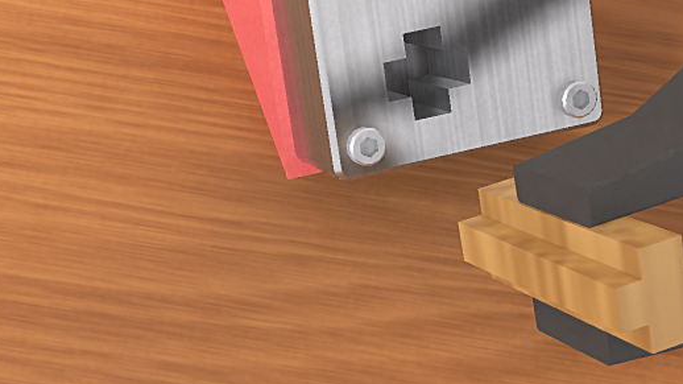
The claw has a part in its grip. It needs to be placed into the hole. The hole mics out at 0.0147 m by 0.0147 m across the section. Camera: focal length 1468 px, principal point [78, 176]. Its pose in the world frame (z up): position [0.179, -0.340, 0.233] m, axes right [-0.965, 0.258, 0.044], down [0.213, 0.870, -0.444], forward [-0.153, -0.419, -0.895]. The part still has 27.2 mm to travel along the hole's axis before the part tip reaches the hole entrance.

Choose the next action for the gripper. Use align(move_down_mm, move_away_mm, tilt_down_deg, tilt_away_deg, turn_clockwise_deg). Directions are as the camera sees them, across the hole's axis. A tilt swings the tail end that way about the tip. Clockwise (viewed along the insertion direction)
align(-19.2, -7.1, 0, -5, 3)

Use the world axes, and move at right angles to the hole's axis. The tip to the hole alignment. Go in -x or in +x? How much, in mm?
-x, 3.0 mm

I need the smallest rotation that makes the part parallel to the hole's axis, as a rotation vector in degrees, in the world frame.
[3, 4, -3]

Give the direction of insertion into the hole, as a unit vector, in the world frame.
[0.00, -0.60, -0.80]

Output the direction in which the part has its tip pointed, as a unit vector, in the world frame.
[0.08, -0.63, -0.77]
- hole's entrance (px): [427, 73]
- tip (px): [503, 227]
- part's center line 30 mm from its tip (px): [629, 279]
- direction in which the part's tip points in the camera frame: [-0.28, -0.19, 0.94]
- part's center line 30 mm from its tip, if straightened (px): [611, 273]
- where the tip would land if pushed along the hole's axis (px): [426, 195]
